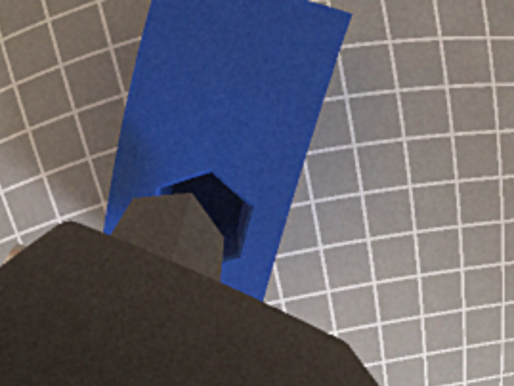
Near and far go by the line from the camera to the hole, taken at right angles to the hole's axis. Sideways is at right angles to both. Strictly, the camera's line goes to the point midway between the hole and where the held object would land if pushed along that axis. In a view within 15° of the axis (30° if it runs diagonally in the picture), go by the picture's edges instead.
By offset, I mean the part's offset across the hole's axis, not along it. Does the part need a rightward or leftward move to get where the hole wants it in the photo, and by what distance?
Rightward, 6.3 mm
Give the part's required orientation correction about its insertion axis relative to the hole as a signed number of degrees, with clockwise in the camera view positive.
-14°
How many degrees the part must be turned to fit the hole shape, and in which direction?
14° counterclockwise
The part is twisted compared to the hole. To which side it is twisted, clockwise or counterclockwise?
Clockwise
